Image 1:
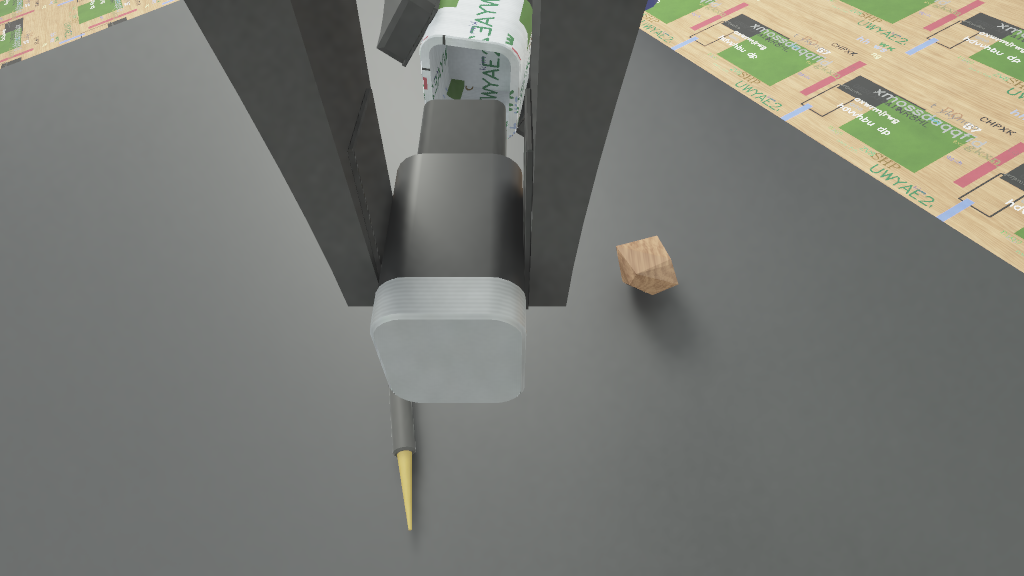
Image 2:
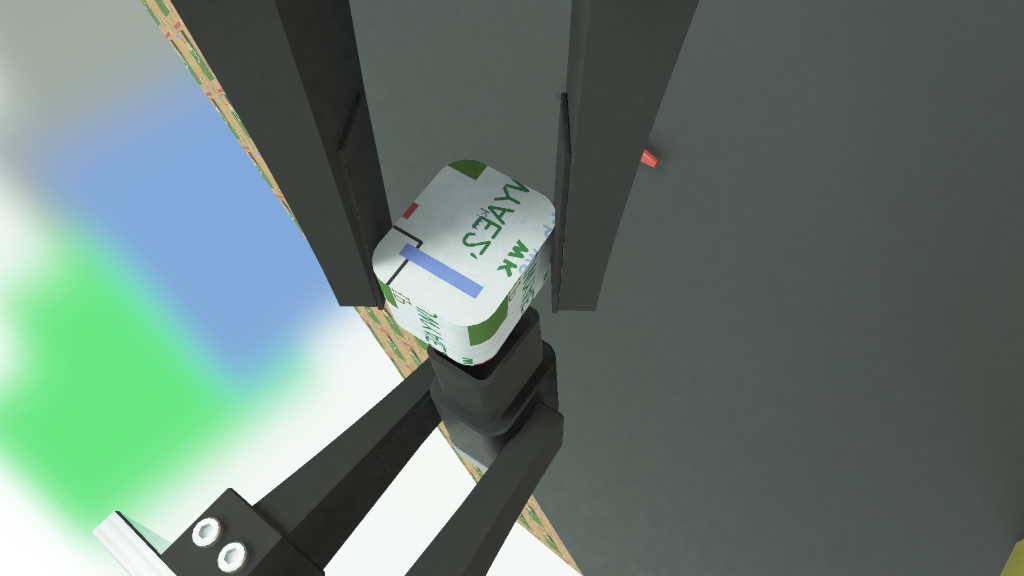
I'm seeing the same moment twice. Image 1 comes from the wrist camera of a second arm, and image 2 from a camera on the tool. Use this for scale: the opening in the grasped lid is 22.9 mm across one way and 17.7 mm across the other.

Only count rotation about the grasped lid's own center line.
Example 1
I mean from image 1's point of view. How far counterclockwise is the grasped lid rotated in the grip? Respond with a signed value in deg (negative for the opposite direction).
31.0
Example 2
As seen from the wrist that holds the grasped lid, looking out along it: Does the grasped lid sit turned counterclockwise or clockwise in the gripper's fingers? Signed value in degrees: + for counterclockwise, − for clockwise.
-31.0
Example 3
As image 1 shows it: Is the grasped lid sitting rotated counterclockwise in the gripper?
yes
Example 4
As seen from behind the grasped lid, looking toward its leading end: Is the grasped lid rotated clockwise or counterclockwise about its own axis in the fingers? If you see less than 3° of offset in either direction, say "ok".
clockwise
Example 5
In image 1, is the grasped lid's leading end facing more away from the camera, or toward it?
toward
